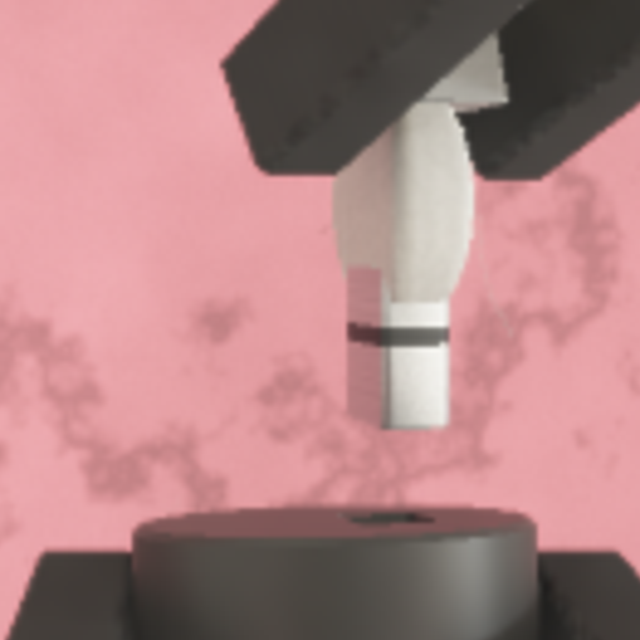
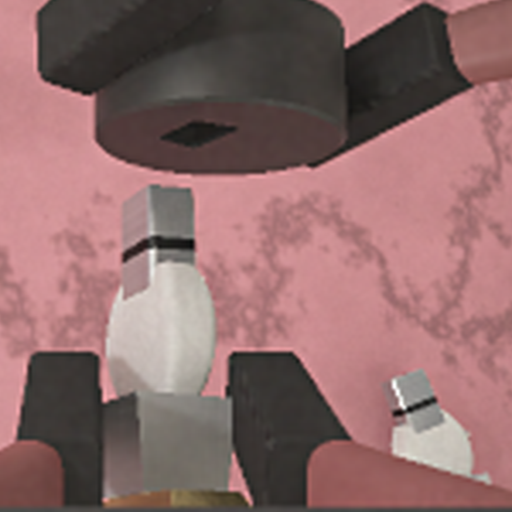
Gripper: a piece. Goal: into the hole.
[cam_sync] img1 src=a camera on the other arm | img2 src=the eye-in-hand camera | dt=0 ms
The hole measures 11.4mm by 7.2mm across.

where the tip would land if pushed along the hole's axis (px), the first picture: (401, 512)
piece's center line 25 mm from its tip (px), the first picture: (398, 151)
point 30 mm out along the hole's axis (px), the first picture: (377, 180)
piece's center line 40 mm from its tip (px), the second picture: (163, 490)
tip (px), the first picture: (398, 422)
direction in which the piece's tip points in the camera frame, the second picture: [0.00, -0.94, 0.34]
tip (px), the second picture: (154, 197)
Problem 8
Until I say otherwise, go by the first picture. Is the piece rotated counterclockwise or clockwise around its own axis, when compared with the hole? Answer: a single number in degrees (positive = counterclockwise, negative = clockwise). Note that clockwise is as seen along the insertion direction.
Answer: +5
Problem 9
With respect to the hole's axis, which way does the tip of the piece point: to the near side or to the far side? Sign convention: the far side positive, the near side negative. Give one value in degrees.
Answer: +6
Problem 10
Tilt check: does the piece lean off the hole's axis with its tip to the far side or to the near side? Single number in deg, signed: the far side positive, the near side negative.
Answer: +6
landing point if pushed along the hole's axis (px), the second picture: (156, 141)
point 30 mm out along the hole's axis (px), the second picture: (193, 350)
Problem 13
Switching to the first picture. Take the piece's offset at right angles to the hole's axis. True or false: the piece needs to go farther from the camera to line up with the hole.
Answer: False
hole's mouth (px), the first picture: (388, 518)
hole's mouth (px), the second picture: (196, 134)
